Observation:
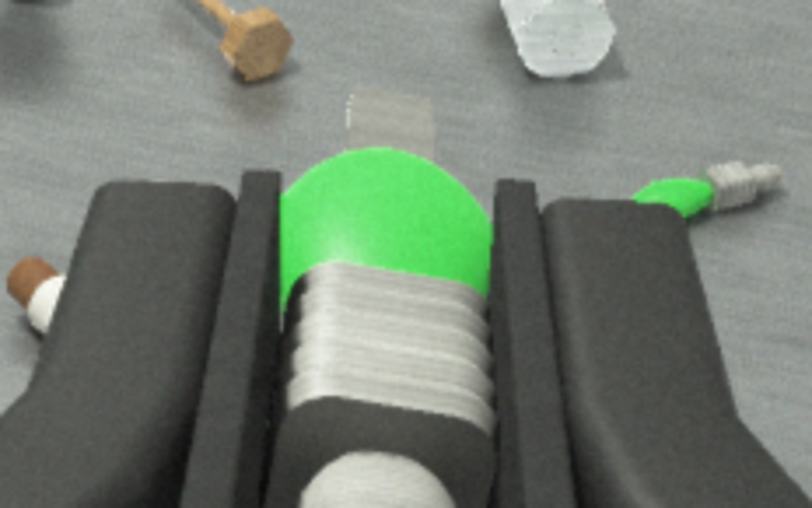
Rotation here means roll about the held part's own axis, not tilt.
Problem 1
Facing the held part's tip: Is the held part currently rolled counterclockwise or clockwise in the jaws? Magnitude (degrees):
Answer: Counterclockwise, 8°

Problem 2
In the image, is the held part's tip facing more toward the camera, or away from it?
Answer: Away

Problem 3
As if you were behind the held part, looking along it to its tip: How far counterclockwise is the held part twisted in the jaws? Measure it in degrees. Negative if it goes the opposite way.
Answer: -8

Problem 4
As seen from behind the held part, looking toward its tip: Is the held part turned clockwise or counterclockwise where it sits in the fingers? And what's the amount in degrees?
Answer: Clockwise, 8°

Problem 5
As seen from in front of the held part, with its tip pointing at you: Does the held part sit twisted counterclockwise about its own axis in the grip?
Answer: Yes
